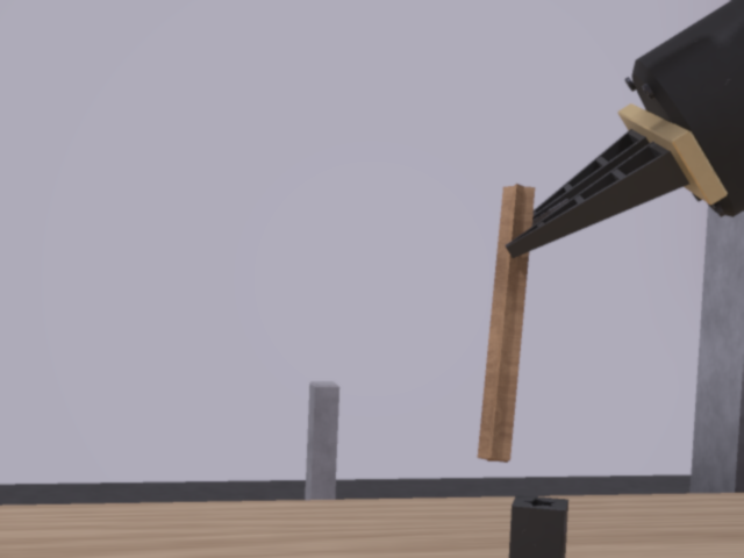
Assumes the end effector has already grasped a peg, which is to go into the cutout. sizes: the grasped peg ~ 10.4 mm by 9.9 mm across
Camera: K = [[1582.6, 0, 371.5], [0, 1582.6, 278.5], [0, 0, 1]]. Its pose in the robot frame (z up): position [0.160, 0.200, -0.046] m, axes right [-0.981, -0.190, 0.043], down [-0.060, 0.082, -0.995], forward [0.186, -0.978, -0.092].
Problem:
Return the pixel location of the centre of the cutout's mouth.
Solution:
(540, 502)
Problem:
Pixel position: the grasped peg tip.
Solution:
(494, 460)
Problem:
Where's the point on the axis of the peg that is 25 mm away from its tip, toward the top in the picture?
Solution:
(502, 379)
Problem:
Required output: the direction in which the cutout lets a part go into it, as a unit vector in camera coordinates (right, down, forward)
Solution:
[-0.04, 0.99, 0.09]
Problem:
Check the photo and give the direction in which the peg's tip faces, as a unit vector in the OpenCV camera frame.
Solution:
[-0.11, 0.97, -0.22]
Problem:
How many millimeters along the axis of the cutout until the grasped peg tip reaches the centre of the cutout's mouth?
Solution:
11.2 mm
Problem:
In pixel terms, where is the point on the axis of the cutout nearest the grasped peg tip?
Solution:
(542, 466)
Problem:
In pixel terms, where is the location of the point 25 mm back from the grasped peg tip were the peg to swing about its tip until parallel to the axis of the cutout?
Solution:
(499, 379)
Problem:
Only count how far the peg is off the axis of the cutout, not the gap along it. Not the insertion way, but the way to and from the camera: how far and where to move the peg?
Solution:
5.0 mm closer to the camera
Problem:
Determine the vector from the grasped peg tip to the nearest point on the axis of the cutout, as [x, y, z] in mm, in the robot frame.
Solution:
[-14.8, 3.7, 0.0]
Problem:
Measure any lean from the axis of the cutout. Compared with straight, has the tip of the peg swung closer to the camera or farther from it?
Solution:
closer
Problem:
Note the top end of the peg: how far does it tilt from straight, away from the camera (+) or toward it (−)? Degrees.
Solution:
18.6°
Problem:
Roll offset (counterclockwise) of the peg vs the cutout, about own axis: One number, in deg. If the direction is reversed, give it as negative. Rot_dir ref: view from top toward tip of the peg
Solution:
11.0
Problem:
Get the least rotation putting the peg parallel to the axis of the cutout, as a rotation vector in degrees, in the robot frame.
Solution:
[-19, 0, 0]
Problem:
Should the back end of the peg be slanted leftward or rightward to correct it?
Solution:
It should be slanted leftward.
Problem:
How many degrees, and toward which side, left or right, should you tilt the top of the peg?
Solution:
2.1 degrees, left
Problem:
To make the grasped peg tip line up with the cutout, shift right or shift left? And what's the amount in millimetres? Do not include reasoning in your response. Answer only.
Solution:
14.4 mm right
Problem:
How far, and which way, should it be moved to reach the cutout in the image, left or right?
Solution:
14.4 mm right
